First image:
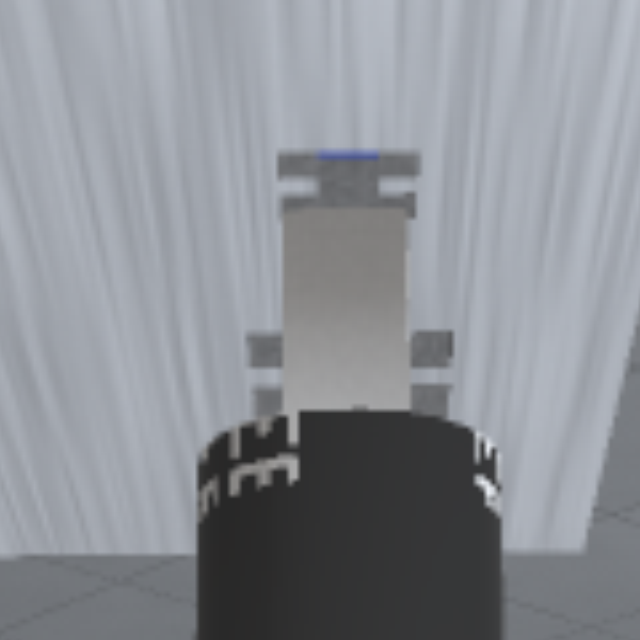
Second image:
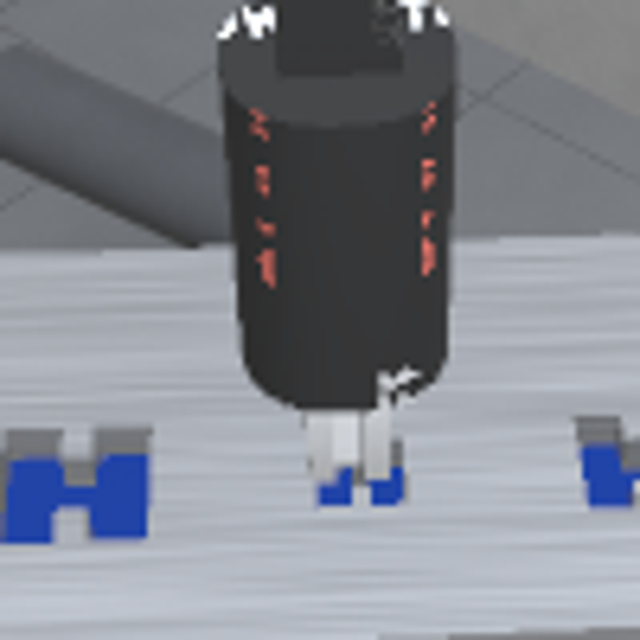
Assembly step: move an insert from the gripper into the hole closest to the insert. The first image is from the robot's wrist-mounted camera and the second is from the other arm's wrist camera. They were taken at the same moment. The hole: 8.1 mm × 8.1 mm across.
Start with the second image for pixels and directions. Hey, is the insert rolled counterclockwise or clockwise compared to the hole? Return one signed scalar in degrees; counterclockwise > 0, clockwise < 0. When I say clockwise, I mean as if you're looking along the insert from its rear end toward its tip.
2
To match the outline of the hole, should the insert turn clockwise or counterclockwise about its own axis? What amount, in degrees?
Clockwise, 2 degrees
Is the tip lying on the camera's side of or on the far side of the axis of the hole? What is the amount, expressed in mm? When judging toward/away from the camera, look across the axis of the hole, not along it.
0.0 mm
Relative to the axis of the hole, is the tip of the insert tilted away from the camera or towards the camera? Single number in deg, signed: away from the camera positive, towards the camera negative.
0
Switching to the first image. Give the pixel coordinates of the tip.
(348, 236)
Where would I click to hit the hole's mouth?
(347, 186)
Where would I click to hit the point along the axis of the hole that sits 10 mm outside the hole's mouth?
(348, 343)
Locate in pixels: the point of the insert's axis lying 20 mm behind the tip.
(350, 556)
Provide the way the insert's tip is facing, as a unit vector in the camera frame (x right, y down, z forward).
[-0.01, -0.97, 0.26]
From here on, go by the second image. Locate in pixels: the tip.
(346, 453)
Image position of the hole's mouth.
(360, 471)
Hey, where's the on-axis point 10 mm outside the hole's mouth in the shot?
(359, 397)
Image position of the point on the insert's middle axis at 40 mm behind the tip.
(339, 105)
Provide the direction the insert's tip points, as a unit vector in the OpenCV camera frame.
[-0.02, 0.68, 0.73]
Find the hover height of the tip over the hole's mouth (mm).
2.6 mm
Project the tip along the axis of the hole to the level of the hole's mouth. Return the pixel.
(347, 472)
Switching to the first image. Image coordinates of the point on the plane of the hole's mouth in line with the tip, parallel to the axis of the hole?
(348, 197)
